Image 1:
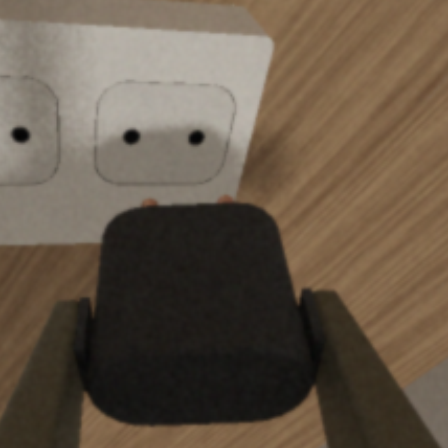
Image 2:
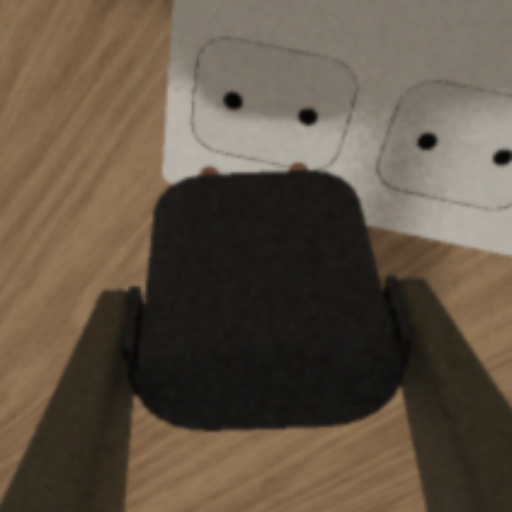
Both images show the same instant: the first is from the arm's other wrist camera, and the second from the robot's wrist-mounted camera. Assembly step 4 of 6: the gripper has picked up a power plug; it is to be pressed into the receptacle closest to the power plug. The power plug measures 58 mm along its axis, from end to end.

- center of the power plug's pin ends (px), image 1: [187, 202]
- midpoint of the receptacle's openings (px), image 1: [164, 137]
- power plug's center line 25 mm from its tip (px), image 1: [192, 269]
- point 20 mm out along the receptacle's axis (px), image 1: [179, 176]
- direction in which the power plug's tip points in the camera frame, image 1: [-0.02, -0.73, 0.69]
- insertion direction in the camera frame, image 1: [-0.20, -0.72, 0.67]
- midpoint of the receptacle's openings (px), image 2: [270, 108]
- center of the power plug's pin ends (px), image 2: [253, 171]
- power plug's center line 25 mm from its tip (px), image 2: [258, 248]
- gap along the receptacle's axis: 30 mm
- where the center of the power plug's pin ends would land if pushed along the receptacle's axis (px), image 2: [271, 103]
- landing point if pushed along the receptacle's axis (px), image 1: [164, 142]

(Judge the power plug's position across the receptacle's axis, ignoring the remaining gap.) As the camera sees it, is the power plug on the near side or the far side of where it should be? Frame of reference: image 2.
the near side

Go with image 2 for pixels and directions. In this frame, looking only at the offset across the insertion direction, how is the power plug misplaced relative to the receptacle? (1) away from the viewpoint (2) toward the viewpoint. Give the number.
2

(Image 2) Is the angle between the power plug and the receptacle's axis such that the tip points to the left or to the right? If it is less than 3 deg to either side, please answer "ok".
left

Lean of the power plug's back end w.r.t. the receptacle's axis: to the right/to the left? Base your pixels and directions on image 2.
right

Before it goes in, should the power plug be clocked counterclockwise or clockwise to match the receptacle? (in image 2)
clockwise

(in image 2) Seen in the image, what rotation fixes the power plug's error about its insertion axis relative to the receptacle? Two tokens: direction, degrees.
clockwise 9.7
